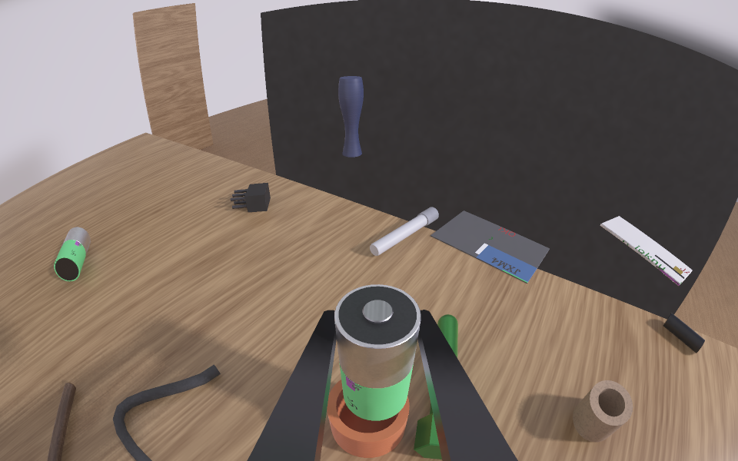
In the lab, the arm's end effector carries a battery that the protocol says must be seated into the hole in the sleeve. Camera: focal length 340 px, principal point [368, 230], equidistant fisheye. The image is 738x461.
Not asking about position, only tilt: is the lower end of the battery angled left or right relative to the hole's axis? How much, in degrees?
0°

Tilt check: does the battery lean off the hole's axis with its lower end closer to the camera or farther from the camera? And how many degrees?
0°

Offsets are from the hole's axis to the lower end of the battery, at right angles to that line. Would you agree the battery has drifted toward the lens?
No
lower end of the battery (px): [375, 393]
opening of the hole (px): [368, 404]
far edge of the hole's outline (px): [368, 378]
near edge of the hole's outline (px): [367, 433]
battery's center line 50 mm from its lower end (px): [377, 313]
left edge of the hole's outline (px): [336, 403]
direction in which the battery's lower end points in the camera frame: [0.00, 0.83, 0.56]
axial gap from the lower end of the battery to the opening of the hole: 6 mm
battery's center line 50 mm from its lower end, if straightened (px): [377, 313]
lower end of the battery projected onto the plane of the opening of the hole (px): [375, 400]
